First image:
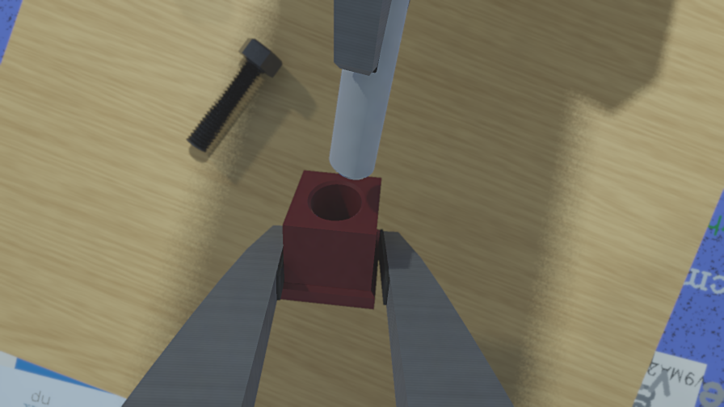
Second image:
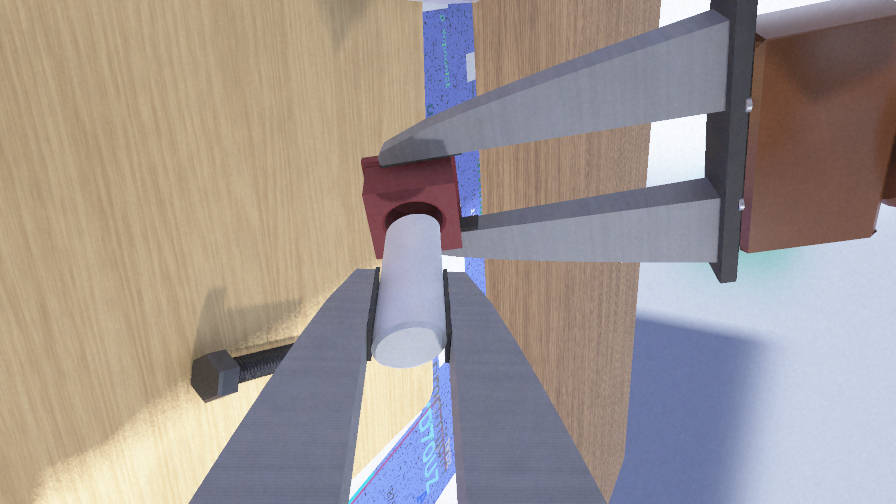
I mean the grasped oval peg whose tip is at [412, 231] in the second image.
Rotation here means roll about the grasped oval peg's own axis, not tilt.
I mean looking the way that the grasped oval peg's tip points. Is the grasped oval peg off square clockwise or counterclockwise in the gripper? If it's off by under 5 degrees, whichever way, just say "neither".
Counterclockwise

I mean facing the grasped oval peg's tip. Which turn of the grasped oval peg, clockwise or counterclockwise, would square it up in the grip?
Counterclockwise

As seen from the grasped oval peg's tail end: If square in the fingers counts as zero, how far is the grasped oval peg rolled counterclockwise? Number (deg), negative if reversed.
22.5

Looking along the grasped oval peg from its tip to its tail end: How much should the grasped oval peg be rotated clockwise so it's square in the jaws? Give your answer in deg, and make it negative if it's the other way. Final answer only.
-22.5

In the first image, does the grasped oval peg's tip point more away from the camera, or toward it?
Away

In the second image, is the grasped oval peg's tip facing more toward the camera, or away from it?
Away
